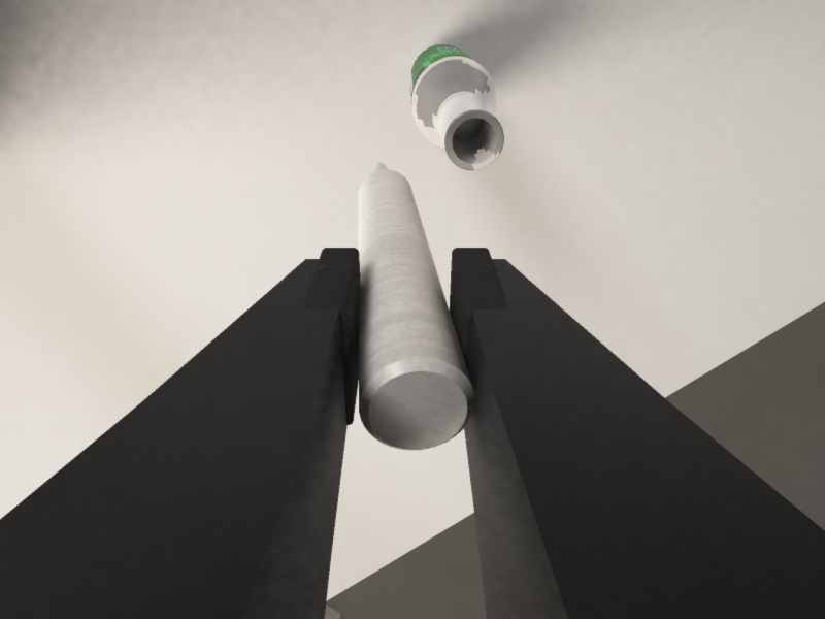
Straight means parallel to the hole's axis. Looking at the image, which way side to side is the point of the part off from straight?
Left

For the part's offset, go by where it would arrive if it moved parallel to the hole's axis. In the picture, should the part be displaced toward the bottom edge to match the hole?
No

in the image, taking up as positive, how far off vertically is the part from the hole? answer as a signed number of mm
-5.9 mm

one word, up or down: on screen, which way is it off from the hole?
down

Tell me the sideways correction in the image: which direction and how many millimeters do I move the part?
Right, 25.7 mm

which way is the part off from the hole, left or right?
left
